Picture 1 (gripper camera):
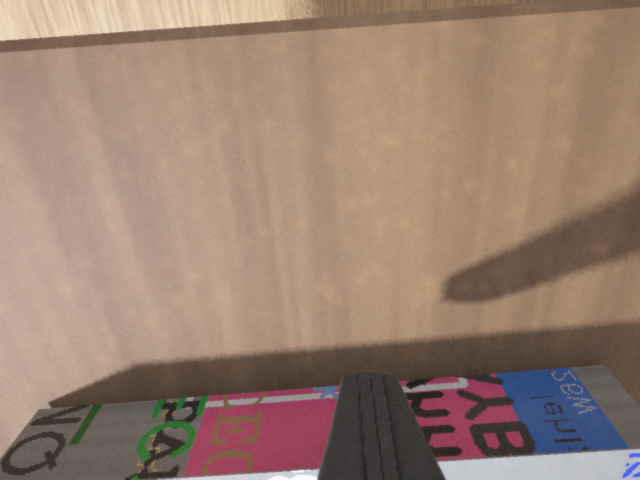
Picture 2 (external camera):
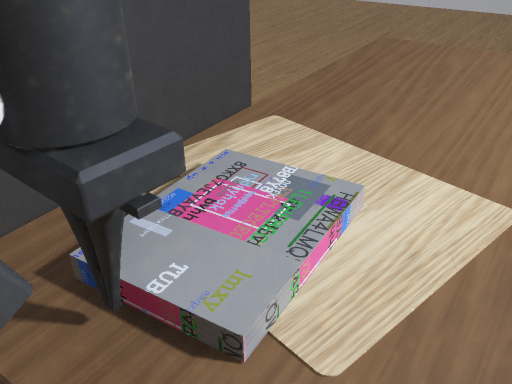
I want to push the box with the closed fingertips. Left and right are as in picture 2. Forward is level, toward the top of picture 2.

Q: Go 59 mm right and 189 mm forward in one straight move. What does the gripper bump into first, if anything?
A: The box
